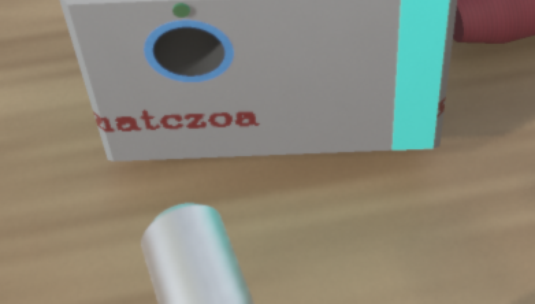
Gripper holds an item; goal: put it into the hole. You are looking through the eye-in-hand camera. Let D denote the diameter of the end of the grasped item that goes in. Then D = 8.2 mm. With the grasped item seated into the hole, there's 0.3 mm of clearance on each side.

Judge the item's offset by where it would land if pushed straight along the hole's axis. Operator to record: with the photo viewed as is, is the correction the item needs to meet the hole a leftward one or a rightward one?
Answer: Leftward

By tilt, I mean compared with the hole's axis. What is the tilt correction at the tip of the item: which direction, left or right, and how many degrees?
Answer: Right, 21°

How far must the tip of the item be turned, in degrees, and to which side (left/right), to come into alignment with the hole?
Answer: 21 degrees, right
